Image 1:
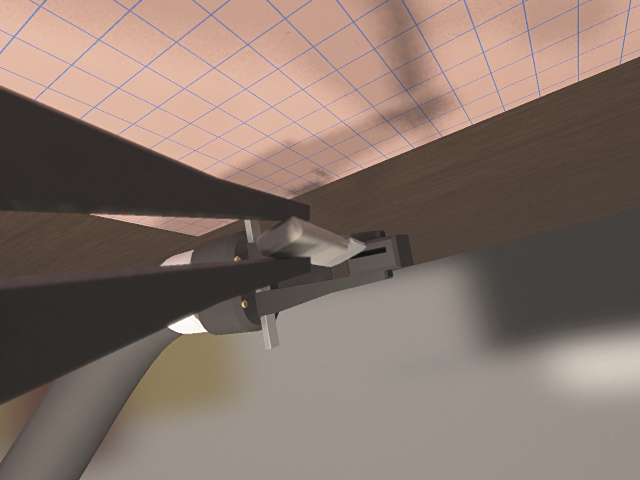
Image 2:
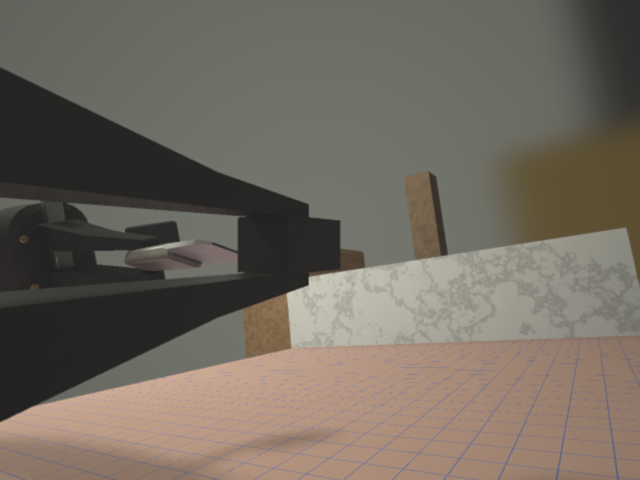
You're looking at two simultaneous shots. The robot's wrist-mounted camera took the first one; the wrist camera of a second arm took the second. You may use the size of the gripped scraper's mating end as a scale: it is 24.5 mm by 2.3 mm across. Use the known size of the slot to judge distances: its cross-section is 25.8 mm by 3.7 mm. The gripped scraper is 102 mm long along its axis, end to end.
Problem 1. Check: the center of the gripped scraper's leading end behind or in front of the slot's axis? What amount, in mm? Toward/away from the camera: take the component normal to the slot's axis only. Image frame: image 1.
4 mm behind
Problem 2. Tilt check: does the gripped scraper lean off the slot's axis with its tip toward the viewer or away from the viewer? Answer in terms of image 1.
Away
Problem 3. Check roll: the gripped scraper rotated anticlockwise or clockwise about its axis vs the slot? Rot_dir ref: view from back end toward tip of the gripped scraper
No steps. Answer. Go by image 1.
Anticlockwise
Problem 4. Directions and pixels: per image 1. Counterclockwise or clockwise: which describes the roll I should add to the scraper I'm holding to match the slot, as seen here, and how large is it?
Clockwise, 19°.
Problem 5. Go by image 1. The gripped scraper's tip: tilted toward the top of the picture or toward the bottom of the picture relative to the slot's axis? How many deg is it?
6° down
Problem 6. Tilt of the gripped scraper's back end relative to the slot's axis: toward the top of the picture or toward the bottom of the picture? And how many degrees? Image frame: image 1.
6° up
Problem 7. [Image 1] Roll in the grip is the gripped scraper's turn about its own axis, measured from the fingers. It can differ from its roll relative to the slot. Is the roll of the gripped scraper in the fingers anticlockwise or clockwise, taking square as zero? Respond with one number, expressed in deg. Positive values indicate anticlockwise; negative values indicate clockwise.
29
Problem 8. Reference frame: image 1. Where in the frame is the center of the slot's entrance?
[367, 253]
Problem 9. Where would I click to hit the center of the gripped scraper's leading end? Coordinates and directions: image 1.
[350, 256]
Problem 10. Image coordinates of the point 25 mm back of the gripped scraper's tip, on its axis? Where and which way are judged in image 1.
[338, 252]
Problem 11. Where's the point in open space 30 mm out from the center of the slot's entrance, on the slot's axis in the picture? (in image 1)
[344, 255]
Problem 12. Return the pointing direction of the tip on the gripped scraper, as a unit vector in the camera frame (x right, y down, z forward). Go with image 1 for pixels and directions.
[0.34, 0.10, 0.94]
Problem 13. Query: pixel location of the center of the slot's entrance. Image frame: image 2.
[262, 250]
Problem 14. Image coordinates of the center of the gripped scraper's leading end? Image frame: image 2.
[229, 249]
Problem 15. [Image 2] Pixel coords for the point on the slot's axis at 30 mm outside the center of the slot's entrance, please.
[211, 250]
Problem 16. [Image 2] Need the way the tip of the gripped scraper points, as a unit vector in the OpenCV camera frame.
[0.69, -0.08, -0.72]
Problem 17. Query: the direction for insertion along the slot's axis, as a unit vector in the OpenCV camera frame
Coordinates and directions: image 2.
[0.84, 0.00, -0.54]
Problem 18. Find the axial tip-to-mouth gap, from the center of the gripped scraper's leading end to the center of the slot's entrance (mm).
15
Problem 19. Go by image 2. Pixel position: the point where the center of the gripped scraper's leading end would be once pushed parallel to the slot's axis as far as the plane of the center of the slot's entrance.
[256, 249]
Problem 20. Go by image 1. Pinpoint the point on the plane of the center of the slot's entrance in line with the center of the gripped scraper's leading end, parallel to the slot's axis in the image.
[361, 255]
